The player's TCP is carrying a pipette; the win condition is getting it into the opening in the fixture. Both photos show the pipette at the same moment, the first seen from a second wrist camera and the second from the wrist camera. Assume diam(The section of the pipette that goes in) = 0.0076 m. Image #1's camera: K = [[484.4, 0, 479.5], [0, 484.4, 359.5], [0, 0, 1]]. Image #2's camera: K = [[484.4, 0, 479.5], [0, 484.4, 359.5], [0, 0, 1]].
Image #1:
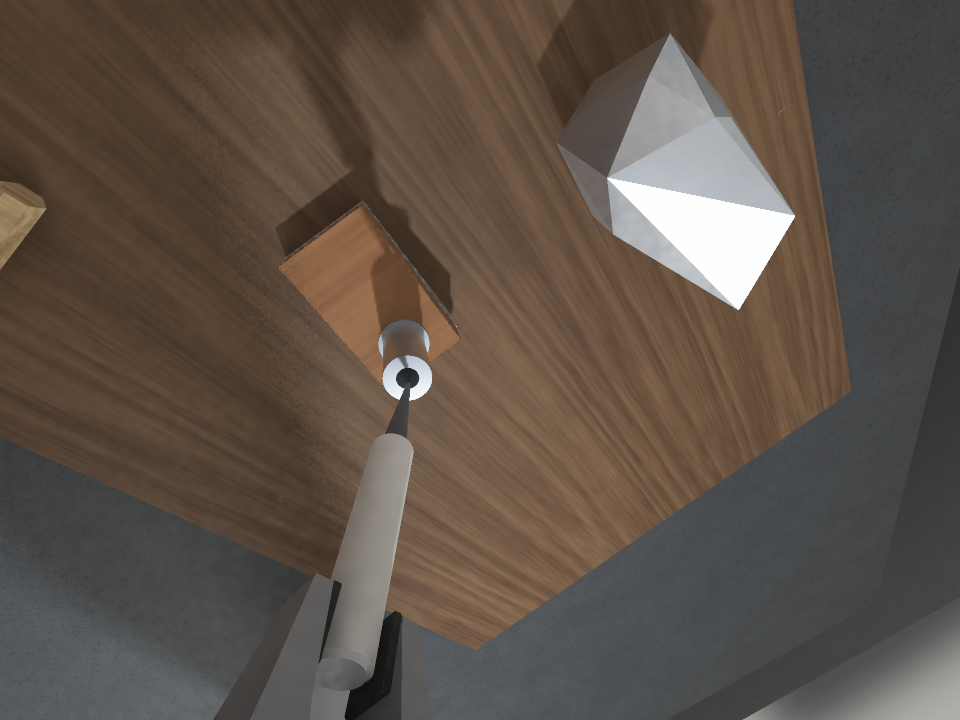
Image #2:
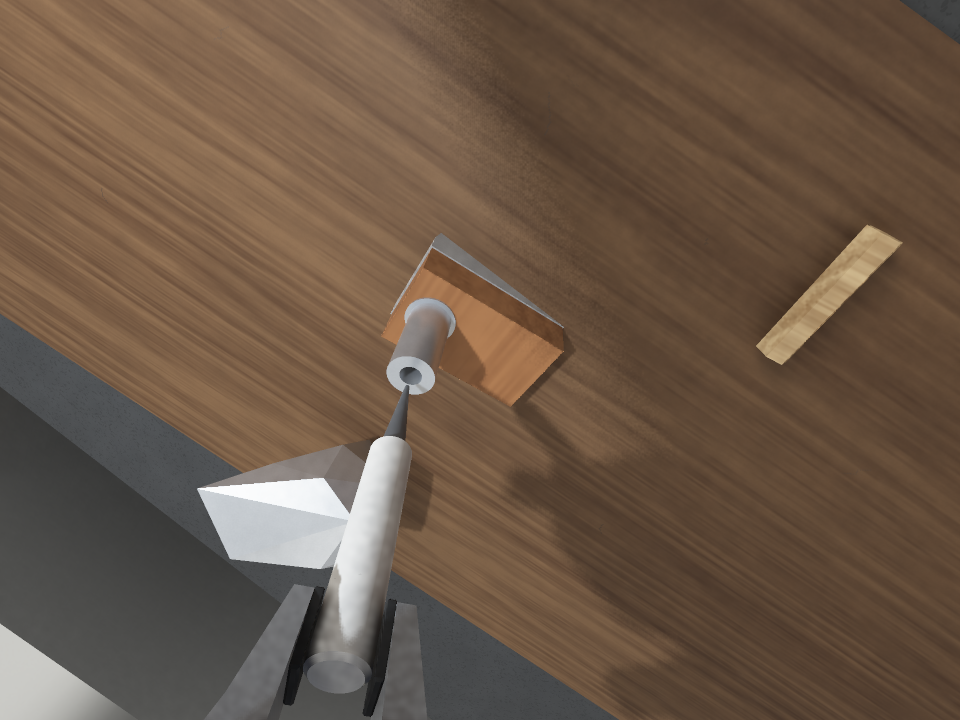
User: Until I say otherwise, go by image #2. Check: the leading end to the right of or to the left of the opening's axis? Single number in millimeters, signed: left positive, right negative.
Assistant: -0.1
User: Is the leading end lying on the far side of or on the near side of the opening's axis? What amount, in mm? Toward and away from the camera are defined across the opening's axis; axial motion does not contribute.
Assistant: far side, 0.2 mm
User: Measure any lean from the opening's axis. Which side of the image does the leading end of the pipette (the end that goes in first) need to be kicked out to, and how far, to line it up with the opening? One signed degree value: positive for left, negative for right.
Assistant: -3°
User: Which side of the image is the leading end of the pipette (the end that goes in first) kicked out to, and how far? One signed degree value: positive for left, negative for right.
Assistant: 3°
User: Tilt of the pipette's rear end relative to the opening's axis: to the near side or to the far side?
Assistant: near side
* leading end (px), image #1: [408, 384]
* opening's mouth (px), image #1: [407, 378]
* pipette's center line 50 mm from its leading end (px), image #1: [384, 481]
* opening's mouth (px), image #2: [410, 375]
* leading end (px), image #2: [407, 386]
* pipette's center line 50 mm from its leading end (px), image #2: [383, 484]
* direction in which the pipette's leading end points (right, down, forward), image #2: [-0.01, -0.47, 0.88]
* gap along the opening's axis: 5.8 mm
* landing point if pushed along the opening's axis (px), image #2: [410, 376]
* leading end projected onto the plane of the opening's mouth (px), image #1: [407, 377]
